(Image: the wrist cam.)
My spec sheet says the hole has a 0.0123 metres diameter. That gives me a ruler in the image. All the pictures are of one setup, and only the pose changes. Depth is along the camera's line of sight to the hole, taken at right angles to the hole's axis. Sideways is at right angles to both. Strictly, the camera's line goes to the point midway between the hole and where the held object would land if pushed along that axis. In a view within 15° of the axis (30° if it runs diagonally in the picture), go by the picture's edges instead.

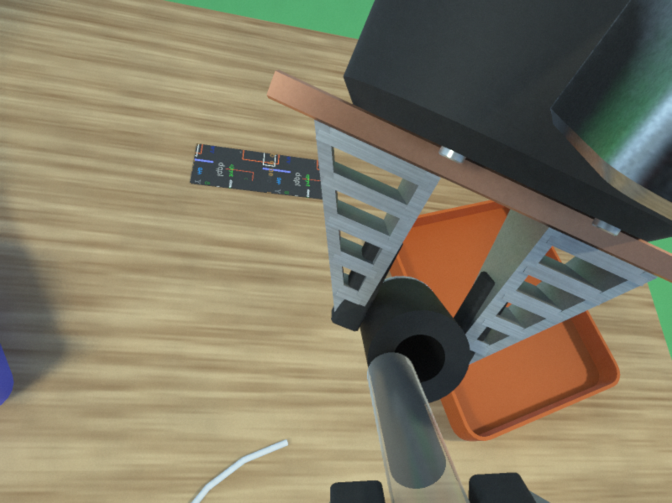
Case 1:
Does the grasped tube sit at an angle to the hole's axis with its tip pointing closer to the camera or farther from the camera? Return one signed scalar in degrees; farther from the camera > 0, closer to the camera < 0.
0
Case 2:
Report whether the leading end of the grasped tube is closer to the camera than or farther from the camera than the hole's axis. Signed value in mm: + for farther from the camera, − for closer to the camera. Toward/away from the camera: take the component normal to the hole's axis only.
+0.1
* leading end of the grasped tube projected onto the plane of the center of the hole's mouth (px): [389, 369]

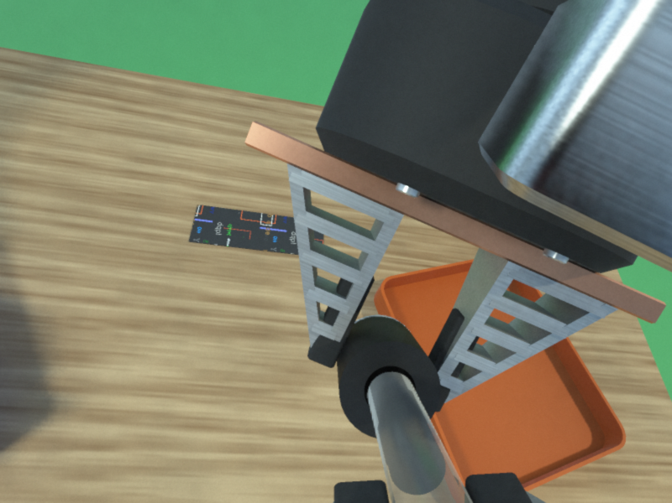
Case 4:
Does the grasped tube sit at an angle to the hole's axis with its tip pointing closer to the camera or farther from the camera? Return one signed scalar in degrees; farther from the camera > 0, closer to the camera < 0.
0
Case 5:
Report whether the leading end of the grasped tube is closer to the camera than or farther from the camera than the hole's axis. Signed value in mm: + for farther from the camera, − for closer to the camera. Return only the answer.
0.0
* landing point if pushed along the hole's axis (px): [389, 391]

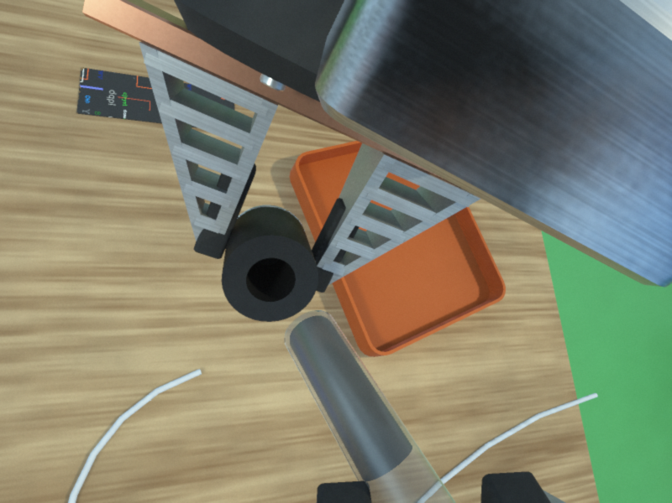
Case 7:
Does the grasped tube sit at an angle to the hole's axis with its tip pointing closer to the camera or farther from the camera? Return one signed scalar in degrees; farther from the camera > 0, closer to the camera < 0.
-21
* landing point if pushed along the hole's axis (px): [295, 276]

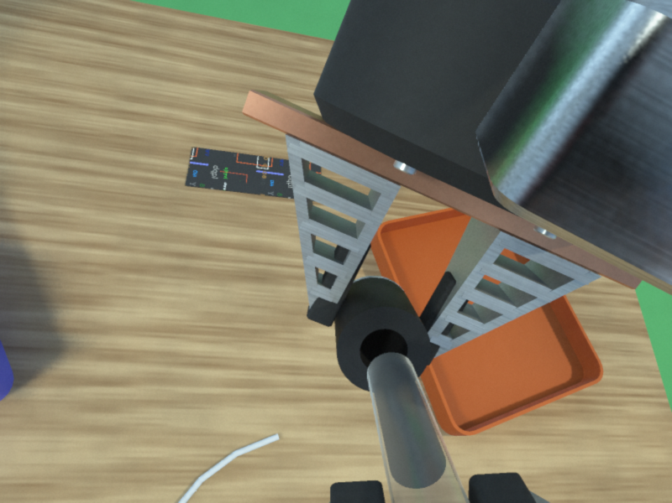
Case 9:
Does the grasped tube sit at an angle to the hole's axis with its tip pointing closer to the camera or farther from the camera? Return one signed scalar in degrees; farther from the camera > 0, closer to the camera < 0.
0
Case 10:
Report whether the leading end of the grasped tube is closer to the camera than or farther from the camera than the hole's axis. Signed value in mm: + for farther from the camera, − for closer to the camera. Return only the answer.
0.0
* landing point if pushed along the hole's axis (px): [383, 351]
